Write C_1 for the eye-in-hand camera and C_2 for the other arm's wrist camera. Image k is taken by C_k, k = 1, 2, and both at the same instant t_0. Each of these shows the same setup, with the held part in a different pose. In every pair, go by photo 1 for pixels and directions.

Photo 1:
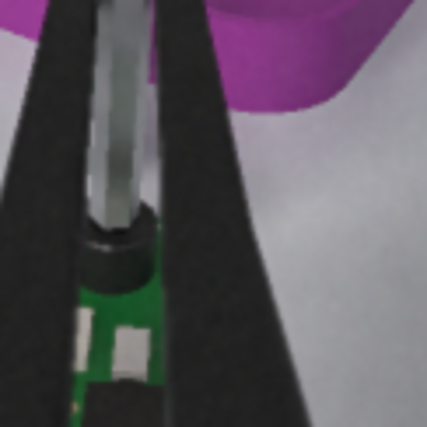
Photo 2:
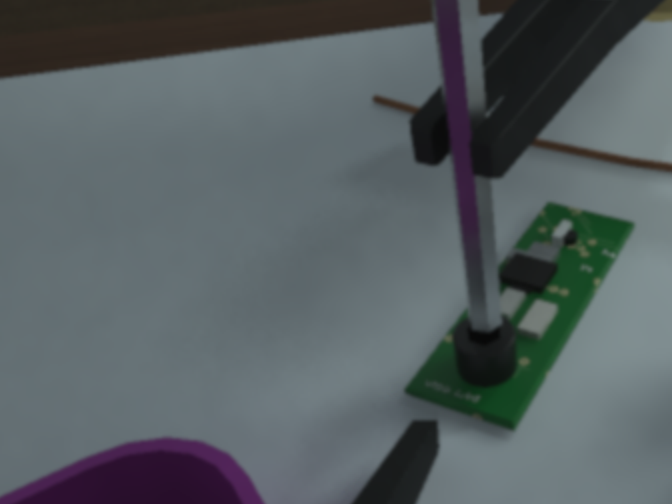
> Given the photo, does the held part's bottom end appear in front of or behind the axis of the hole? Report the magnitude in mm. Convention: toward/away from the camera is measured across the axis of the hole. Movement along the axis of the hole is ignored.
In front, 1 mm

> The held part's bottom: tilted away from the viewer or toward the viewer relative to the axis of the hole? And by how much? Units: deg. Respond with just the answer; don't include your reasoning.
Away, 3 degrees
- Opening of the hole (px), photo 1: (113, 218)

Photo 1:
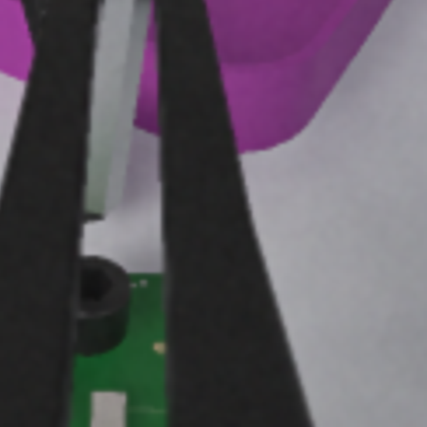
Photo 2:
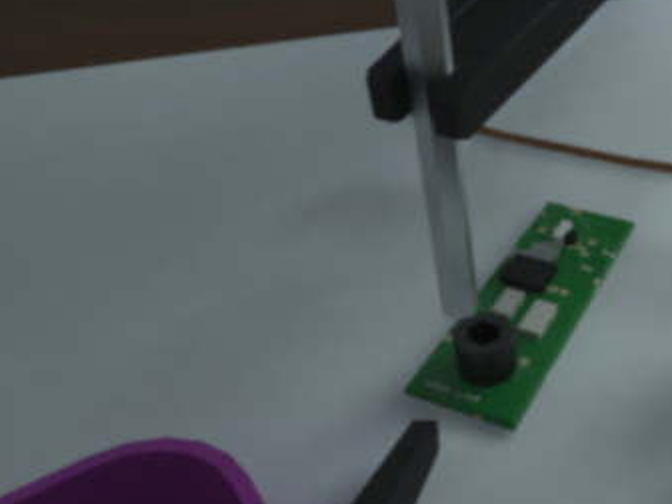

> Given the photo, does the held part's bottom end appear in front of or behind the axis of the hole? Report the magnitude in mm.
Behind, 6 mm

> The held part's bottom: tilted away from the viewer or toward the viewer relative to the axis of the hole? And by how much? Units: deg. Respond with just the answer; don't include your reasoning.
Away, 5 degrees
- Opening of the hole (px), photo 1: (88, 283)

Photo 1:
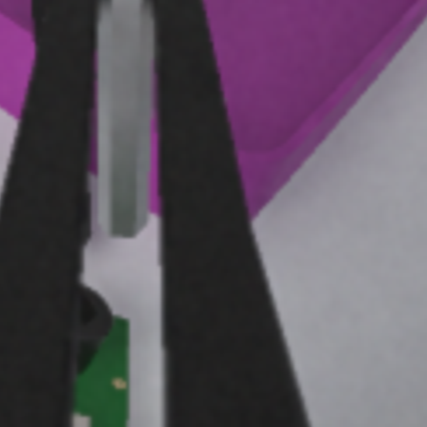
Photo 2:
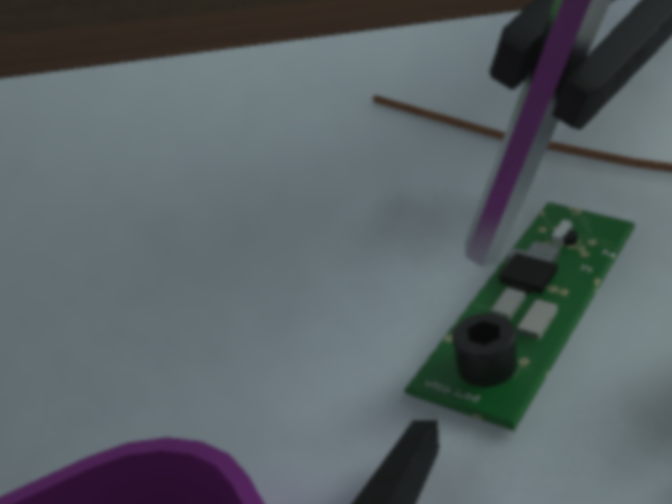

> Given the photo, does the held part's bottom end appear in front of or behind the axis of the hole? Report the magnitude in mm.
In front, 1 mm

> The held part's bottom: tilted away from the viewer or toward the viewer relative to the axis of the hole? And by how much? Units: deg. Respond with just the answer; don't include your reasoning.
Away, 8 degrees
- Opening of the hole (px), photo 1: (74, 306)

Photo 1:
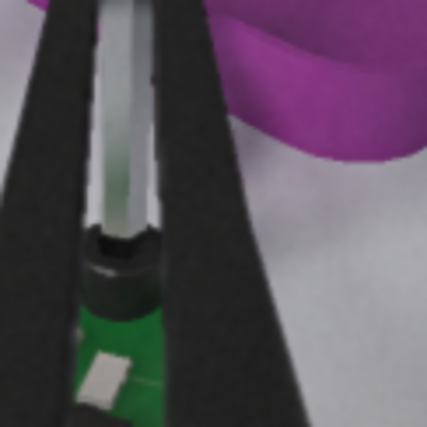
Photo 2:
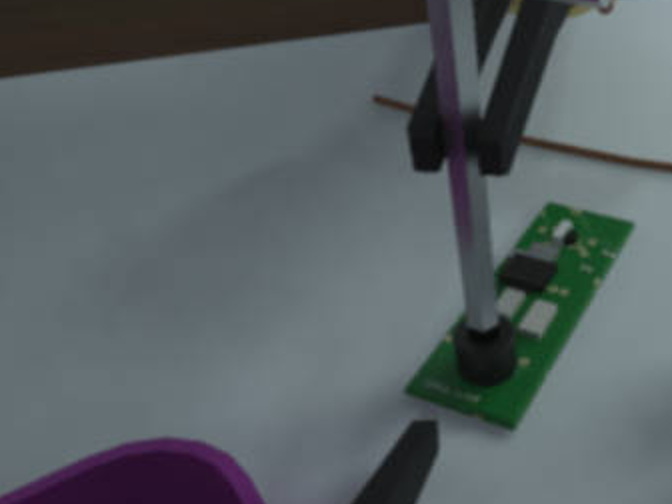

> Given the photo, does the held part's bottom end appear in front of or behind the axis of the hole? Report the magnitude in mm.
0 mm

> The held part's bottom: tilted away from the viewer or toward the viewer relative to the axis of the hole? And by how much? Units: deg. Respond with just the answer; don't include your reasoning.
0 degrees
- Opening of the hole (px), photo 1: (122, 243)

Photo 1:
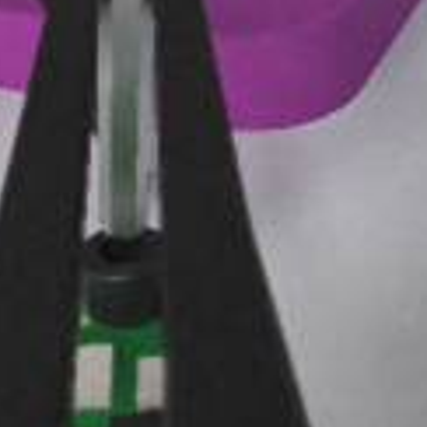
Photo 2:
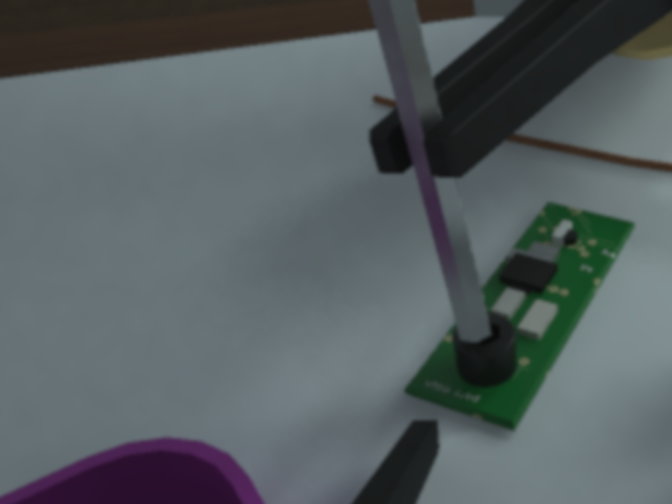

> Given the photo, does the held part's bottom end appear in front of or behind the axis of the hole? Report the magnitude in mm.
Behind, 2 mm

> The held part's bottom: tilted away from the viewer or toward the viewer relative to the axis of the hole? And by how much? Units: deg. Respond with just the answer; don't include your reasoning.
Away, 4 degrees
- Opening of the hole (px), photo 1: (122, 249)
